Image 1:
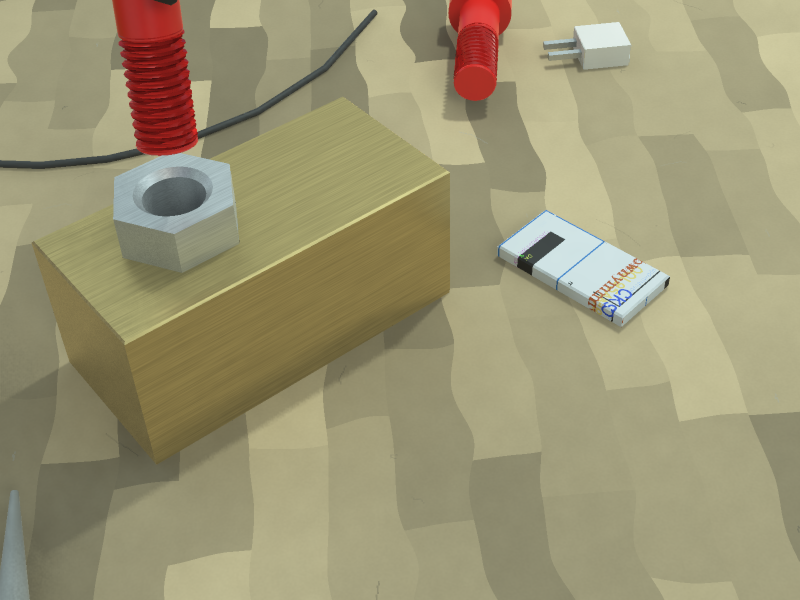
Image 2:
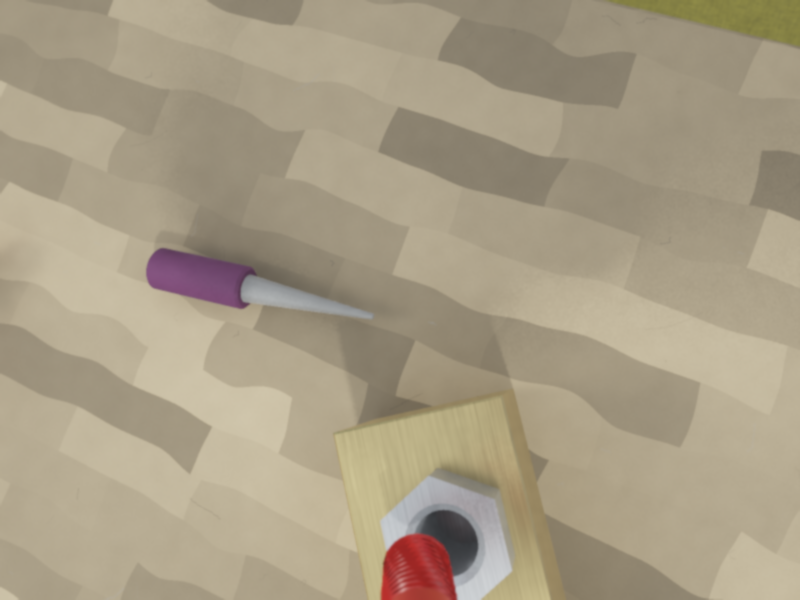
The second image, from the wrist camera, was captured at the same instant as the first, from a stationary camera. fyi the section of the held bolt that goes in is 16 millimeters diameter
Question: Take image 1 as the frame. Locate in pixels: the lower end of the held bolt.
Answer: (167, 144)

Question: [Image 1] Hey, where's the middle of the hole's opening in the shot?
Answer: (172, 190)

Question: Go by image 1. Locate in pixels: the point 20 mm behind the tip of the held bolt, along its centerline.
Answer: (156, 67)

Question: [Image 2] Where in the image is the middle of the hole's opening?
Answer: (444, 545)

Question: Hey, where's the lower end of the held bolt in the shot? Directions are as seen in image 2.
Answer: (416, 565)

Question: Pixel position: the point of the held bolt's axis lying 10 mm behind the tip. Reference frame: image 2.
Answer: (417, 584)

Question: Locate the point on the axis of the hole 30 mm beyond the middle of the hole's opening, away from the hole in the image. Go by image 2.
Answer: (420, 584)

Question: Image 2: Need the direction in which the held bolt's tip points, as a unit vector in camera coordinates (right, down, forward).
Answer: [-0.01, 0.00, 1.00]

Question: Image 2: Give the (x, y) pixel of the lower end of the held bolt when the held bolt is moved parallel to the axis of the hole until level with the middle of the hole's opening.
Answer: (430, 545)

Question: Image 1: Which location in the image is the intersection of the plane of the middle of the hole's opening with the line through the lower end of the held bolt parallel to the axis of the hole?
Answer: (178, 198)

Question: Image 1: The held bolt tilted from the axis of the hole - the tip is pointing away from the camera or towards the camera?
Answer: Towards

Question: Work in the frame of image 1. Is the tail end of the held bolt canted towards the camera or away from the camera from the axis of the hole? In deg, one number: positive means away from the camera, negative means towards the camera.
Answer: 15

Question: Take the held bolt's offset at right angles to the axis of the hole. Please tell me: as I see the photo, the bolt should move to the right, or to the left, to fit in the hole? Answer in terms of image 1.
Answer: To the left

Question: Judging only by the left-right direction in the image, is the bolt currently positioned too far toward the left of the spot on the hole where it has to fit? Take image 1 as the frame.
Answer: No

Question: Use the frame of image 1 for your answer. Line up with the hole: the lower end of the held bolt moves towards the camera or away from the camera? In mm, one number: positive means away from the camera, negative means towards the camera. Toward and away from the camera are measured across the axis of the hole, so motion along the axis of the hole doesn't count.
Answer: 3.6

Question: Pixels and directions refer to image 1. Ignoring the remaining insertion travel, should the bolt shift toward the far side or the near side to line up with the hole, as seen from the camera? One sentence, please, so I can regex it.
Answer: It should shift toward the far side.

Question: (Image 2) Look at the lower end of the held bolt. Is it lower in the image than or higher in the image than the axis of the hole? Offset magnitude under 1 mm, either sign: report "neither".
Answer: neither

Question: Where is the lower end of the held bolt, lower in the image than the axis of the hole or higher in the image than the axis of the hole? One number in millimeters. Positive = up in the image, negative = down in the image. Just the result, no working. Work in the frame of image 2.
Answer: -0.3

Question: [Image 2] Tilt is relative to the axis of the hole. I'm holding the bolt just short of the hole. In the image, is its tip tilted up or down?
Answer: Up

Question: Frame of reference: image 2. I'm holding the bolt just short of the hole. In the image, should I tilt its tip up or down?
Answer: Down
